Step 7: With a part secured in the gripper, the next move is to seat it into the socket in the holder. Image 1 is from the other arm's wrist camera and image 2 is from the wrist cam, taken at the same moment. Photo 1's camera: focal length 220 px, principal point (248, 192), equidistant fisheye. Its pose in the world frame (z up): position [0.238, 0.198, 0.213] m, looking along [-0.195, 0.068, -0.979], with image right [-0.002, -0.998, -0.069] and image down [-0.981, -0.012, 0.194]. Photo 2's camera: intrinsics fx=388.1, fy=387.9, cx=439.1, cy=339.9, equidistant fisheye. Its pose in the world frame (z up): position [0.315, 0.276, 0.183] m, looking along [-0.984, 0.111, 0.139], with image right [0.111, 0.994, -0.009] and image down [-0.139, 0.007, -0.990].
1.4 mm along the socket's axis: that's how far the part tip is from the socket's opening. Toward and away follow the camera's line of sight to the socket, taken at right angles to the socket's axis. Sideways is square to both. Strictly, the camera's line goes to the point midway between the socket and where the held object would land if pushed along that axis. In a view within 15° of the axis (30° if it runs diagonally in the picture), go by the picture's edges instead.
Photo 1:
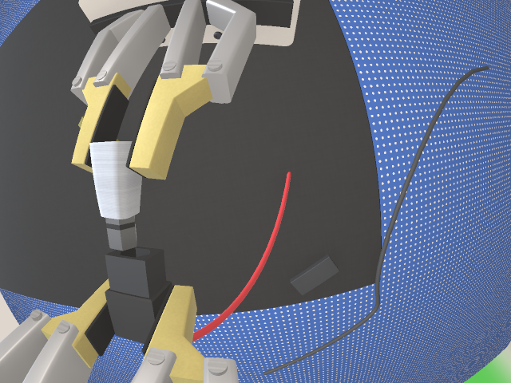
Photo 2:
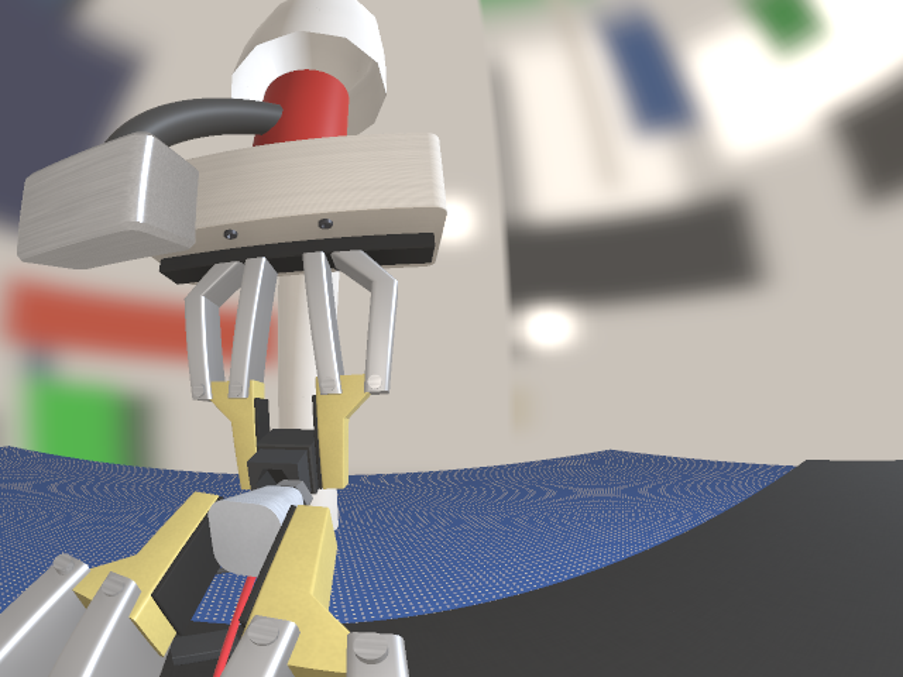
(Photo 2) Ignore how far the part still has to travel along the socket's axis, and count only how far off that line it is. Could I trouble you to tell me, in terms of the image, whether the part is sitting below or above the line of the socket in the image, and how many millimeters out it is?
Below, 2.5 mm
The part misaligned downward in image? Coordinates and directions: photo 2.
Yes
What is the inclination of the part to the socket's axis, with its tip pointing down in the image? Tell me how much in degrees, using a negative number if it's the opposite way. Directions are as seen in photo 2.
9
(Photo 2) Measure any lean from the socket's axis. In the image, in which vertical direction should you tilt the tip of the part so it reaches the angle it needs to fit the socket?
Up
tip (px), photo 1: (123, 244)
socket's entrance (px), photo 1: (135, 252)
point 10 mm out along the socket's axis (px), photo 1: (133, 222)
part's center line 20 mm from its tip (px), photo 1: (118, 188)
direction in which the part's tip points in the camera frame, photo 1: [-0.05, 0.98, 0.17]
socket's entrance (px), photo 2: (274, 485)
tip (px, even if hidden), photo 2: (294, 496)
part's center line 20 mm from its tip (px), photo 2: (270, 518)
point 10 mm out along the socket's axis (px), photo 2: (264, 499)
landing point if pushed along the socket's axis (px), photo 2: (296, 494)
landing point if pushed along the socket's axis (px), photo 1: (124, 248)
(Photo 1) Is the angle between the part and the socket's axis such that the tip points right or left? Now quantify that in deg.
3° right
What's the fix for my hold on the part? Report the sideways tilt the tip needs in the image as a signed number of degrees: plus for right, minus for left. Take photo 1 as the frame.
-3°
